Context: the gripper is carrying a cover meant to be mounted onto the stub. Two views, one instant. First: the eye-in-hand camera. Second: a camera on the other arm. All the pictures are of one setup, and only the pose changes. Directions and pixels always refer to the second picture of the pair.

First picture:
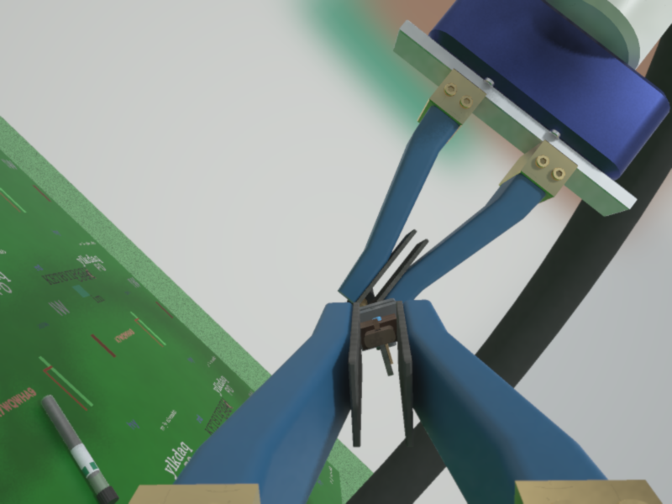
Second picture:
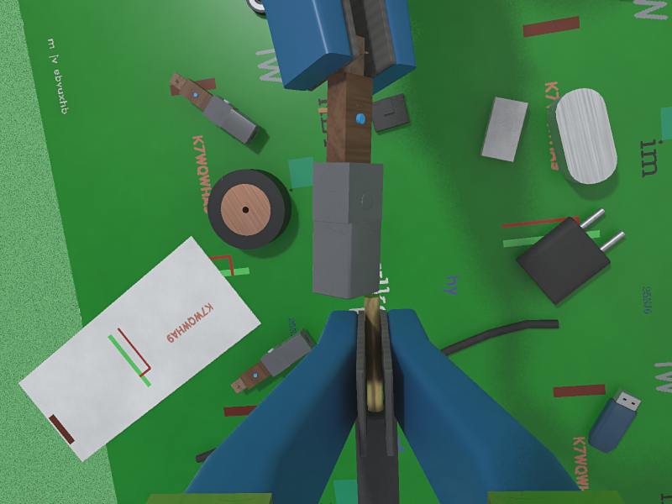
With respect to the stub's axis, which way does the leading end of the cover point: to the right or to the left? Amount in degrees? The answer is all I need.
Left, 3 deg

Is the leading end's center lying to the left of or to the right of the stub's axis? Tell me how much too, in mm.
Left, 7.1 mm

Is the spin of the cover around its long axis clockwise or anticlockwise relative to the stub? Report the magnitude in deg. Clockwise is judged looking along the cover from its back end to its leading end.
Clockwise, 35 deg
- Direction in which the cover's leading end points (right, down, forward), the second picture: [-0.02, 0.99, 0.14]

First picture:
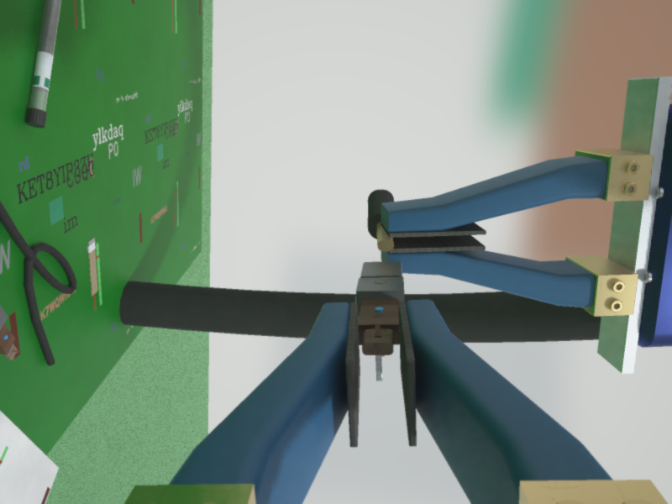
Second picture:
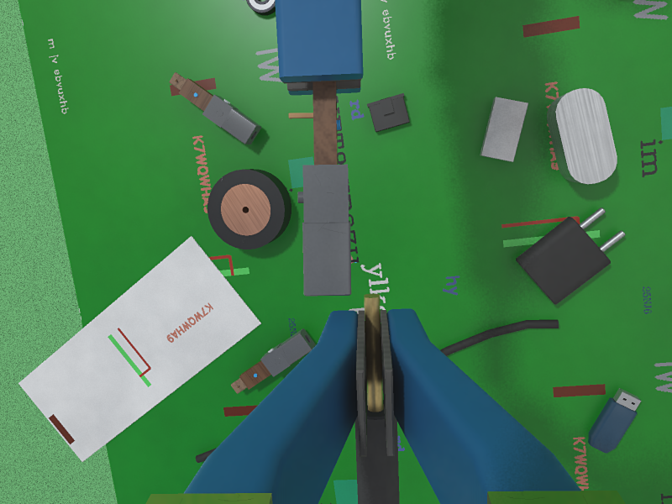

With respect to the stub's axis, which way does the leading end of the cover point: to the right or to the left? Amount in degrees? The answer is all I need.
Left, 1 deg

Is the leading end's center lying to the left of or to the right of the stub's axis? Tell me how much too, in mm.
Left, 12.2 mm

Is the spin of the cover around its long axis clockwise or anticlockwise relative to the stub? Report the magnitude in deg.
Anticlockwise, 2 deg
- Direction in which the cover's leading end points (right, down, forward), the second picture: [0.01, 1.00, 0.08]

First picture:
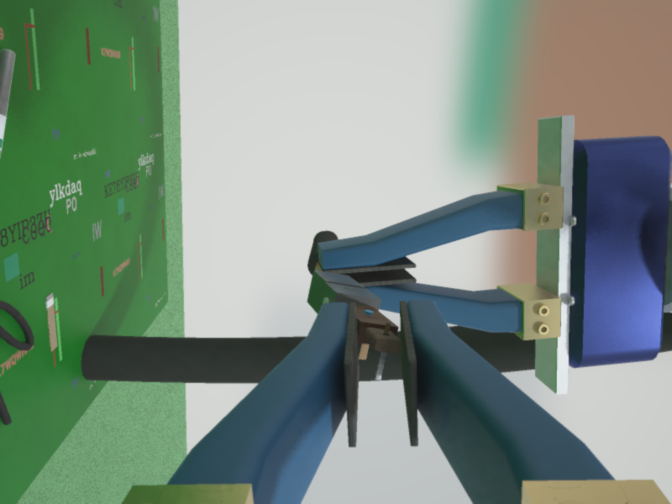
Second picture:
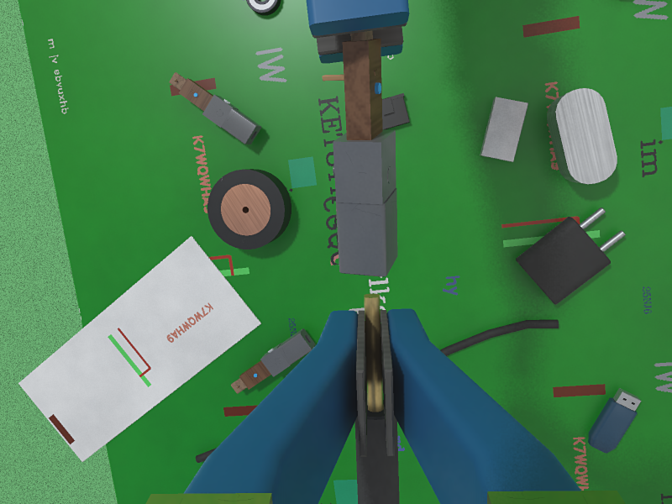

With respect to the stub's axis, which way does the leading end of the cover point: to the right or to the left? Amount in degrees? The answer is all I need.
0 deg

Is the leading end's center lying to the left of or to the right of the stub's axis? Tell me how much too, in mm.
Left, 0.4 mm

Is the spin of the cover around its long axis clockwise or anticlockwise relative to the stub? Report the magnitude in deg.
Clockwise, 15 deg
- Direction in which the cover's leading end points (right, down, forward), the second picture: [0.05, 0.92, 0.38]

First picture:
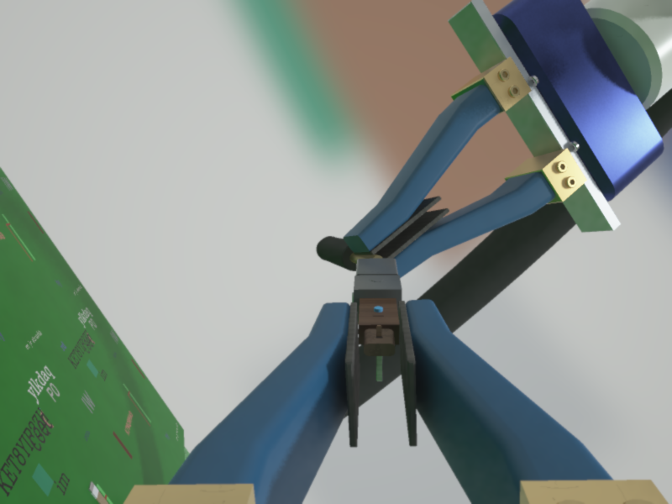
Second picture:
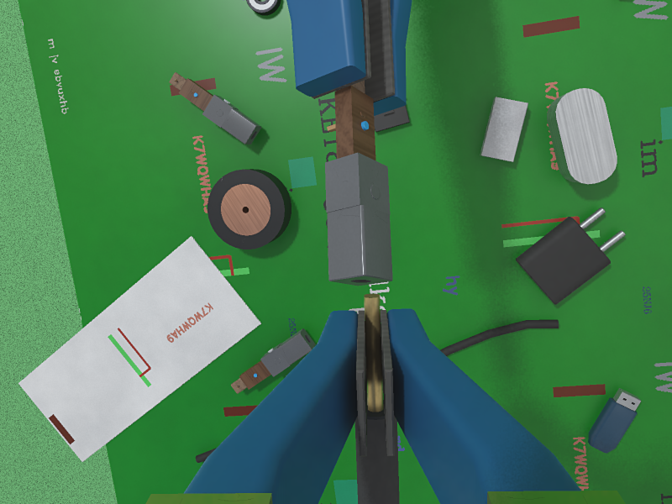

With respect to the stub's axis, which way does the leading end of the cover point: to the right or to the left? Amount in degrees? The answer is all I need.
0 deg

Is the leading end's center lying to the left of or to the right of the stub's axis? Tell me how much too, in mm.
Left, 2.9 mm

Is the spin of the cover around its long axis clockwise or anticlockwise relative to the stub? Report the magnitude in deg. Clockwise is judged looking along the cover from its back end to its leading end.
Clockwise, 34 deg
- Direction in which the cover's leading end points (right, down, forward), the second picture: [0.03, 0.98, -0.20]
